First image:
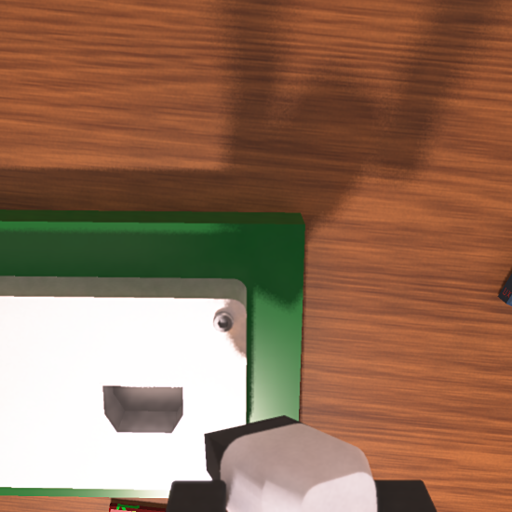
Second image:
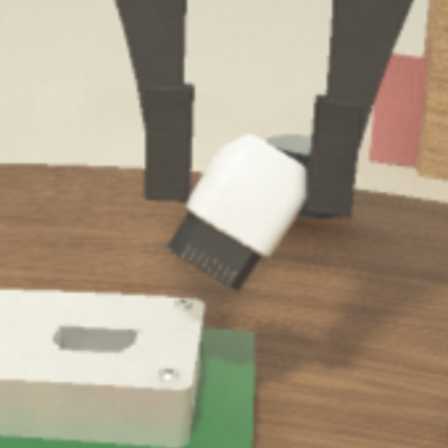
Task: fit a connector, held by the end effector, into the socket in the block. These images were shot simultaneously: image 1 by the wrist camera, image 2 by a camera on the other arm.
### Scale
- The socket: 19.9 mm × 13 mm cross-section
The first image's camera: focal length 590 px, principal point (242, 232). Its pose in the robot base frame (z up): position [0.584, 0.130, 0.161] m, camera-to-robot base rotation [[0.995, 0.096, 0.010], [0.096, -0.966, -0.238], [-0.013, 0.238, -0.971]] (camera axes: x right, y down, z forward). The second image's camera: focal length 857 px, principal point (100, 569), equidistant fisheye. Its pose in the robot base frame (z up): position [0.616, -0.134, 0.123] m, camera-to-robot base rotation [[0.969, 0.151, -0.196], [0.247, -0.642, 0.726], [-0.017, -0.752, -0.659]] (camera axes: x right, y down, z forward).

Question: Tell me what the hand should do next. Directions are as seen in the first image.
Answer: Swing the connector's tail end 25° to the left and 22° away from the viewer, pivoting on its tip. Shift the connector 25.0 mm to the left and 5.7 mm away from the viewer. Then guide it straight in.
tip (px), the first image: (246, 453)
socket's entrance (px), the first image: (143, 409)
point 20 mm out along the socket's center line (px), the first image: (127, 459)
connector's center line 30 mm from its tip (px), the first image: (330, 504)
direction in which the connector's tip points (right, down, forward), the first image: [-0.46, 0.05, 0.89]
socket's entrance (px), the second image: (95, 339)
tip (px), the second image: (203, 269)
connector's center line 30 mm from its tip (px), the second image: (270, 161)
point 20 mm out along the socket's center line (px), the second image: (93, 263)
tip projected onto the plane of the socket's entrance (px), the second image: (199, 343)
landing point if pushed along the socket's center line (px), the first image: (247, 405)
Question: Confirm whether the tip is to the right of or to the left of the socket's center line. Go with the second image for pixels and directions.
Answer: right
